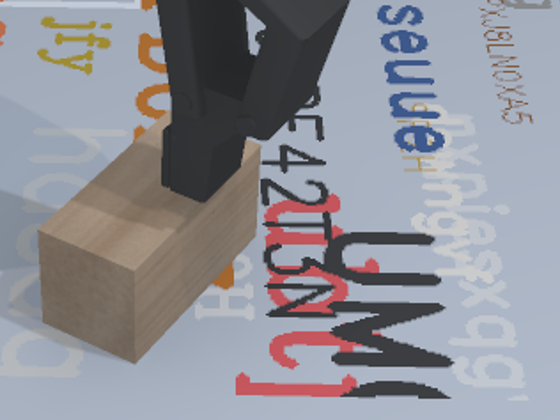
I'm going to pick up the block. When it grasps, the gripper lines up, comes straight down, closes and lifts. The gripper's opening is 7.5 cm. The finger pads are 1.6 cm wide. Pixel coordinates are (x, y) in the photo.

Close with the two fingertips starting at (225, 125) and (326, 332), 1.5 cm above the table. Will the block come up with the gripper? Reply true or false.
false
